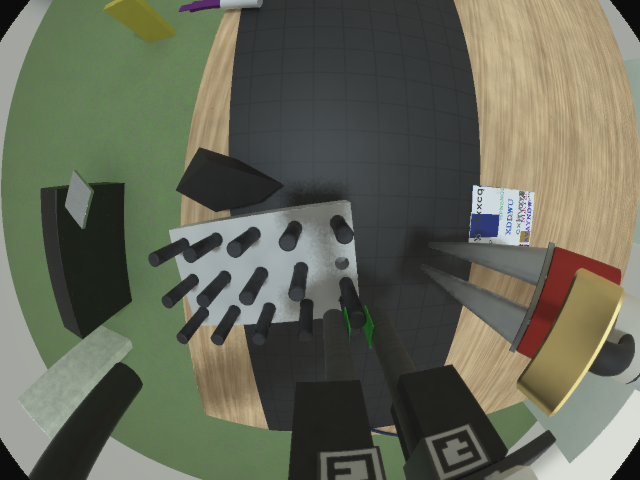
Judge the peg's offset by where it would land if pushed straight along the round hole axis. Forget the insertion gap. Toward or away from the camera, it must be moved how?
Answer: Toward the camera
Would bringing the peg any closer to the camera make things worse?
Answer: No
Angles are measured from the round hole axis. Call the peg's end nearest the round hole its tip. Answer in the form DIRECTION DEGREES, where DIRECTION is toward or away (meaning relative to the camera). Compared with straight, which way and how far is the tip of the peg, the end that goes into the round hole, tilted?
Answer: away 6
